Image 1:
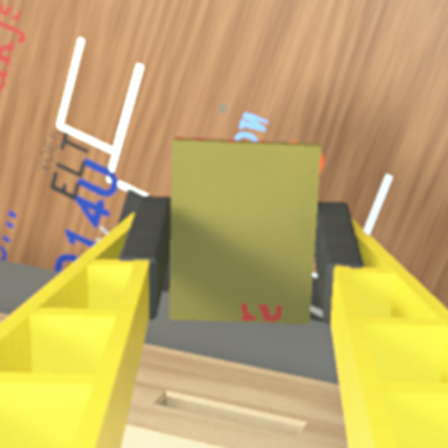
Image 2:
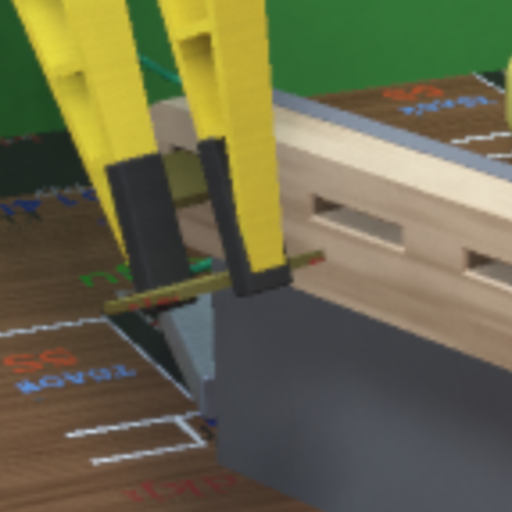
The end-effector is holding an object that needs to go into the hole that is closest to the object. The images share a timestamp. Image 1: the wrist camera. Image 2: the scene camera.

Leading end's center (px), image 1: (239, 320)
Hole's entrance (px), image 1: (229, 412)
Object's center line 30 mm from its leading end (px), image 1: (246, 153)
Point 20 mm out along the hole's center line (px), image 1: (232, 307)
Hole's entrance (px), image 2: (355, 222)
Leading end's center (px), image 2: (286, 262)
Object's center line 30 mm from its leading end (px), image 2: (149, 300)
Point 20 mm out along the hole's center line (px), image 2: (267, 246)
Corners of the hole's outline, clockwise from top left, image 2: (310, 196), (401, 228), (401, 248), (310, 216)
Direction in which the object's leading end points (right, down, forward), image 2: [0.81, -0.24, 0.53]
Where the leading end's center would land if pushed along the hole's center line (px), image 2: (356, 243)
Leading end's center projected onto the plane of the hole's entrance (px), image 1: (236, 401)

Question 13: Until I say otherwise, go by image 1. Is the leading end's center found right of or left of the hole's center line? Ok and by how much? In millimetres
Right, 1.3 mm

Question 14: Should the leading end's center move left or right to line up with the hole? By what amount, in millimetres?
Left, 1.3 mm

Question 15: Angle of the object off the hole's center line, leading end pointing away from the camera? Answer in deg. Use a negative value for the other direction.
0

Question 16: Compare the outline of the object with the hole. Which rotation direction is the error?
Counterclockwise

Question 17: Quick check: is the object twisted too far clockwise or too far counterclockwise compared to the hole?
counterclockwise

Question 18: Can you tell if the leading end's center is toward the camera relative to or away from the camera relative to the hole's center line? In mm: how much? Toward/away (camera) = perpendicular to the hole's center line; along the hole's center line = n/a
Away, 3.8 mm
